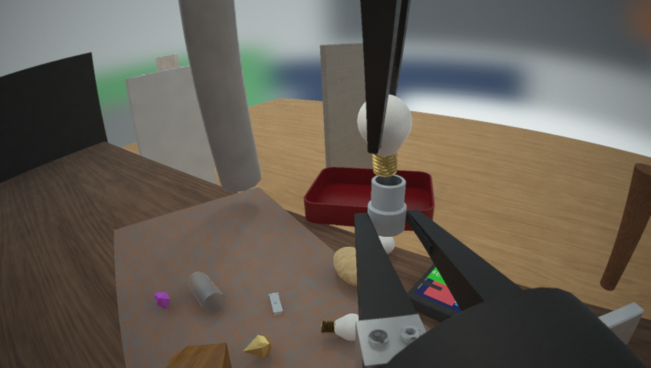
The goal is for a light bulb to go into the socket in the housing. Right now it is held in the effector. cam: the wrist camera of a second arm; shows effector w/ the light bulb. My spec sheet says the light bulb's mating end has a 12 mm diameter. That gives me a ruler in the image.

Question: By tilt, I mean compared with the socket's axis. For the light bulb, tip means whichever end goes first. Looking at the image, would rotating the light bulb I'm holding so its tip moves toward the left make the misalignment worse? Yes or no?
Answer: No
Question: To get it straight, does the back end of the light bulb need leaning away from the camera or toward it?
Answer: Away from the camera
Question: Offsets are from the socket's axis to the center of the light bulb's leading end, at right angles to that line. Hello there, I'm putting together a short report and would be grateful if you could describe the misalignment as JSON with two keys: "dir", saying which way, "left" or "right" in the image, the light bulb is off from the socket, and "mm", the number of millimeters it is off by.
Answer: {"dir": "left", "mm": 2.1}
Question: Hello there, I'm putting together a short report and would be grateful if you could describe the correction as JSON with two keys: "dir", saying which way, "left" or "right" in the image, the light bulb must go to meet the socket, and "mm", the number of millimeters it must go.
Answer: {"dir": "right", "mm": 2.1}
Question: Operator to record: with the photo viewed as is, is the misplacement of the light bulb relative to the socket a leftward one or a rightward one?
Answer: Leftward
